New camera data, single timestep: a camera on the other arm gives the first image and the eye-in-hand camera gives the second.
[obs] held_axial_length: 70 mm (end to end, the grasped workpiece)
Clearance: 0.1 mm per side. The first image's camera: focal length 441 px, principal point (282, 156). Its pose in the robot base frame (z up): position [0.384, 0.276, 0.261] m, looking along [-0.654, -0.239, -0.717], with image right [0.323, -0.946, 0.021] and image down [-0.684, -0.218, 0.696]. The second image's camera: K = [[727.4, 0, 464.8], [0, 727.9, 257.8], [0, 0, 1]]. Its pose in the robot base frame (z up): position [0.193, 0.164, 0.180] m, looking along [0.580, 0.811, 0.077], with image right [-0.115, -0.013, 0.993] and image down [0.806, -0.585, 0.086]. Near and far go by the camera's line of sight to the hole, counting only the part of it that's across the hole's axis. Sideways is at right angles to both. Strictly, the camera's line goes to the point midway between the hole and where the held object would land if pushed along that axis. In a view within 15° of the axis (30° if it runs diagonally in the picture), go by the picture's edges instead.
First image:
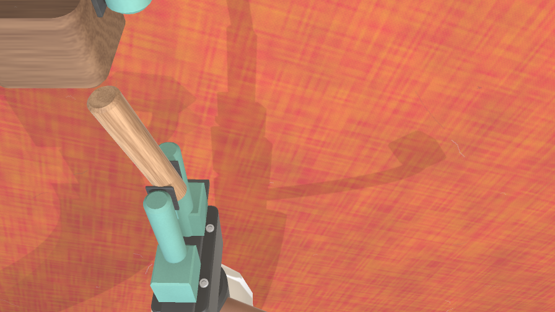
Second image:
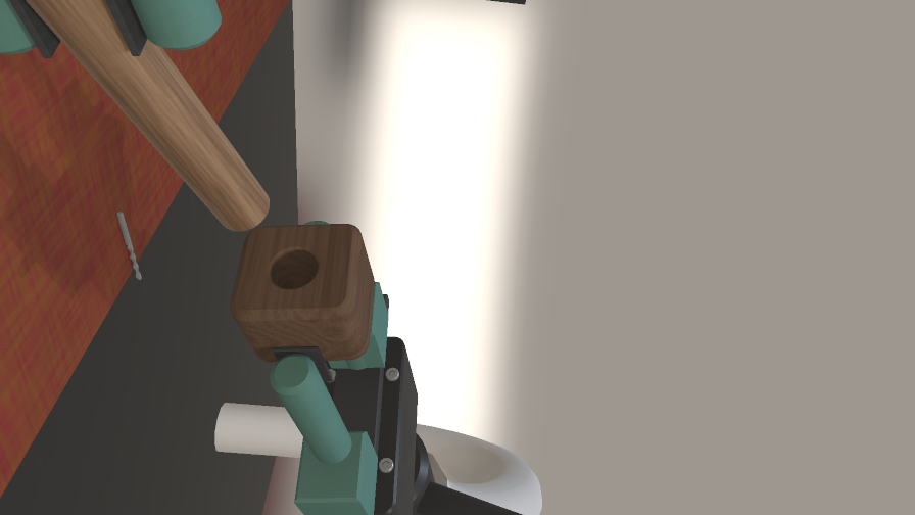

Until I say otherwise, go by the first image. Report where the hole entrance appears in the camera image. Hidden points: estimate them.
(70, 52)

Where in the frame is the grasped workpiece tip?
(102, 97)

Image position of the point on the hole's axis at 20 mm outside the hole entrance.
(94, 102)

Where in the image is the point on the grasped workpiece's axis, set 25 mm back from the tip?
(134, 138)

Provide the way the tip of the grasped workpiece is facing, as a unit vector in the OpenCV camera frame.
[-0.14, -0.51, -0.85]

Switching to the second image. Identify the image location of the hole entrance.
(293, 267)

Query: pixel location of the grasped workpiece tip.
(246, 211)

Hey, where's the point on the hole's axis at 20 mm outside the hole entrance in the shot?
(271, 217)

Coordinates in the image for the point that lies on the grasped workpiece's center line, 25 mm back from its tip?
(193, 144)

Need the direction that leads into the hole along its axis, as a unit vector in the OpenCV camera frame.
[0.06, 0.58, 0.81]

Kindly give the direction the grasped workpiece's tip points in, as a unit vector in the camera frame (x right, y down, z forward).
[0.14, 0.45, 0.88]

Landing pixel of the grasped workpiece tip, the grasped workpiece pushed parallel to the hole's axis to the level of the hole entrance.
(274, 269)

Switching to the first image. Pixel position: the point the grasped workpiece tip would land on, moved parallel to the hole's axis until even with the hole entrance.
(75, 41)

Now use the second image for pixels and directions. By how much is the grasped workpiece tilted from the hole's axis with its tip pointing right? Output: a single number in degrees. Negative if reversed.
+8

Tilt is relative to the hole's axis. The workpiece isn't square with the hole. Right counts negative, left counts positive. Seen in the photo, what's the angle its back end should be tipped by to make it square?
-8°

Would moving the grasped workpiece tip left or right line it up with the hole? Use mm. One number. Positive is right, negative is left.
+4

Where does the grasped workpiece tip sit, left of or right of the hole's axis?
Left

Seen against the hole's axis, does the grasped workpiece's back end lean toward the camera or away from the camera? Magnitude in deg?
Toward, 5°

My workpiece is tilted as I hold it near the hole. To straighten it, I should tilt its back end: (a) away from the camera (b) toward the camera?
a
